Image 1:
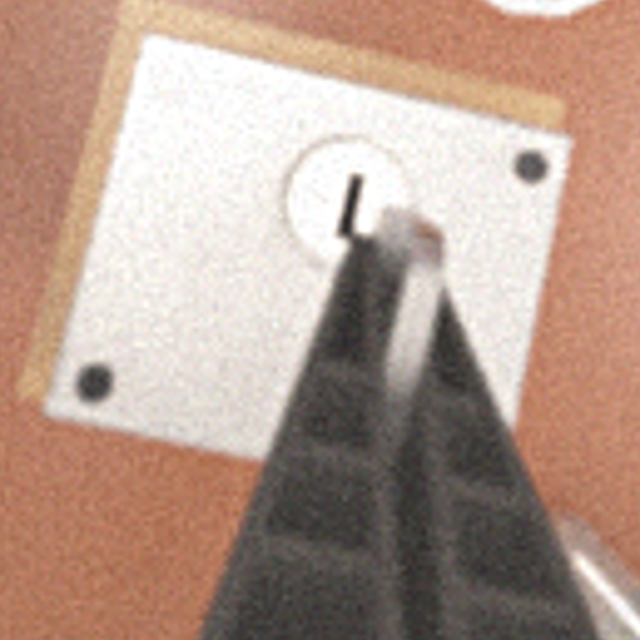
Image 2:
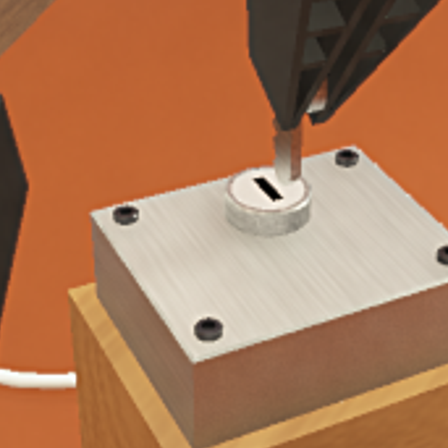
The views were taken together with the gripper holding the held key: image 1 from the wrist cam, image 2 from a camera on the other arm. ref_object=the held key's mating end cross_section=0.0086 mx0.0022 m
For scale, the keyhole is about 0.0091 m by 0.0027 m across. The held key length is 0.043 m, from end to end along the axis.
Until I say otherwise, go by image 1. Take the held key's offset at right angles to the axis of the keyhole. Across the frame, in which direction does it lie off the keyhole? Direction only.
left
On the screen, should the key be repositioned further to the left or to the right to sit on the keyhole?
It should be repositioned further to the right.
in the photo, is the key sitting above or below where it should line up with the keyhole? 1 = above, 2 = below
2
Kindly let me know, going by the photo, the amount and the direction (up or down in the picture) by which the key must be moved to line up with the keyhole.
Up, 7 mm
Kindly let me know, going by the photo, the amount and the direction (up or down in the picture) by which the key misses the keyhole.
Down, 7 mm
